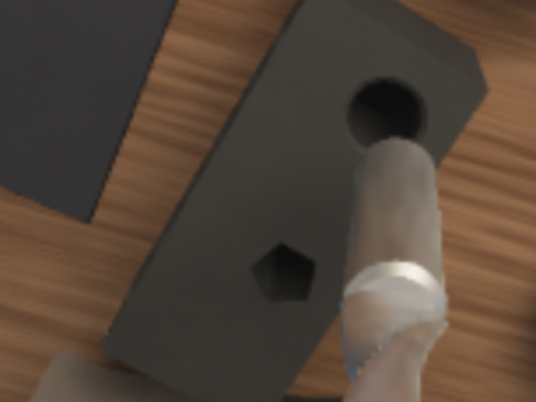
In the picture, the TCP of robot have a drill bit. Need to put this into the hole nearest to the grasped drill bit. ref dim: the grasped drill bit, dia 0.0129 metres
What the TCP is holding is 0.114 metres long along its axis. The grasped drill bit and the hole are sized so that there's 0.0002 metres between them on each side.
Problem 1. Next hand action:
Shift the drill bit 1.7 mm left and 3.2 mm toward the camera. Then guide it straight in.

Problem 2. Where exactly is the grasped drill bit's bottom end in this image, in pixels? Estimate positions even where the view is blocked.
[395, 174]

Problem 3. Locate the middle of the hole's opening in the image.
[384, 119]

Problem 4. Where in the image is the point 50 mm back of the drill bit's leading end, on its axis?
[394, 308]

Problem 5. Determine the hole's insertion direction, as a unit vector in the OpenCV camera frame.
[0.00, -0.42, 0.91]

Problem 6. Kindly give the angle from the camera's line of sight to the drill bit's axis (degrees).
19°

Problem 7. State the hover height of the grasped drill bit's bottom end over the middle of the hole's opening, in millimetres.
21.1 mm

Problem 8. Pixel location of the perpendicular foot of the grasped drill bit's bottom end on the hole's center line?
[384, 155]

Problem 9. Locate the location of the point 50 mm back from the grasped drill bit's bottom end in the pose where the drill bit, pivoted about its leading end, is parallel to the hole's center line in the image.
[400, 304]

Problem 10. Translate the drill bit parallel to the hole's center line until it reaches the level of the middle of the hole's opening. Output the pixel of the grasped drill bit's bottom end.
[394, 136]
